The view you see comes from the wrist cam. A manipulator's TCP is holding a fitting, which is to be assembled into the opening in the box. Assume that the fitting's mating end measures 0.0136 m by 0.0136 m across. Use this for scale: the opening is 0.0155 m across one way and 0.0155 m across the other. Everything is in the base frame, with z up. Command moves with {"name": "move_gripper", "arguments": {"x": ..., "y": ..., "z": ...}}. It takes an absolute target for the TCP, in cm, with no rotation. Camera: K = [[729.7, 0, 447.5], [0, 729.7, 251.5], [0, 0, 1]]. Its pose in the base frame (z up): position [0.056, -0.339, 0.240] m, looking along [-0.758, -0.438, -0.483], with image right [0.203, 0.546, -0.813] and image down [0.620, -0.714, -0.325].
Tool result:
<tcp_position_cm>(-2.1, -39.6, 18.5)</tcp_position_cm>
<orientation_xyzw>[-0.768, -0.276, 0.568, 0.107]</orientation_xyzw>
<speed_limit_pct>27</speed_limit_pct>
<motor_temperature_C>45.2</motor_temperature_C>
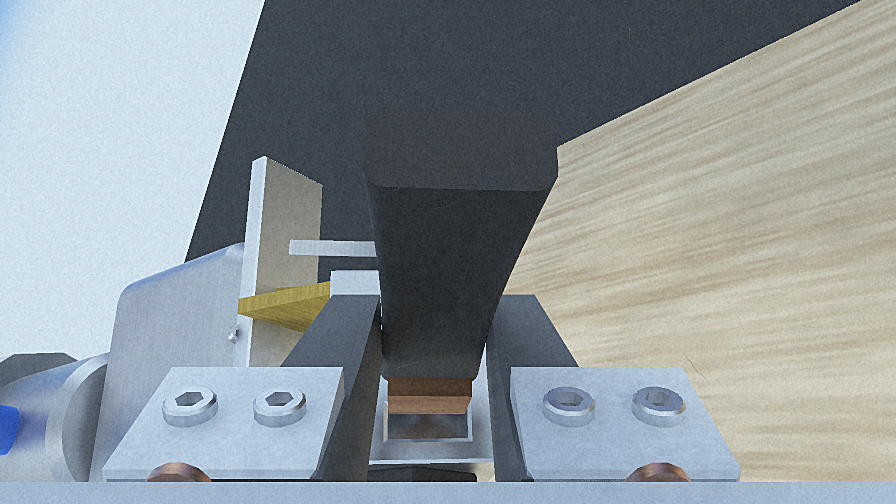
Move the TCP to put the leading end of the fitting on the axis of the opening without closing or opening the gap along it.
{"name": "move_gripper", "arguments": {"x": -2.0, "y": -39.7, "z": 18.5}}

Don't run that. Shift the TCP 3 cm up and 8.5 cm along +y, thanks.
{"name": "move_gripper", "arguments": {"x": -2.1, "y": -31.1, "z": 21.5}}
